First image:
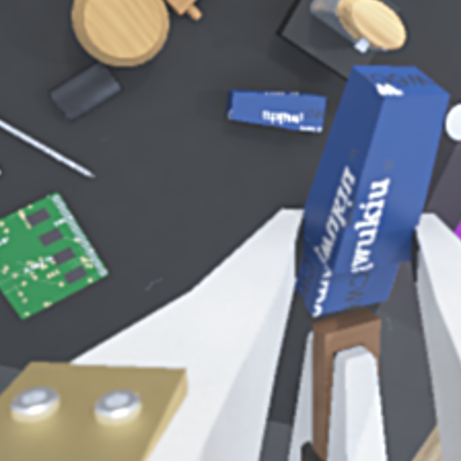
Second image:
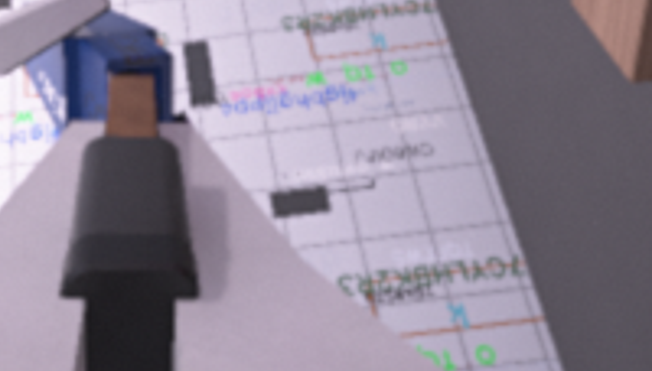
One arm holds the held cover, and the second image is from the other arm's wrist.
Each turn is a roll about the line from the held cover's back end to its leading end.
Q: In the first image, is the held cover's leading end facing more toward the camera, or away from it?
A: away
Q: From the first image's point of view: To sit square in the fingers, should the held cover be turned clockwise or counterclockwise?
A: clockwise
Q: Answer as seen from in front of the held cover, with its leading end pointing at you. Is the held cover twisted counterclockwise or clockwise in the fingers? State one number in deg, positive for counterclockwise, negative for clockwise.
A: -29.7
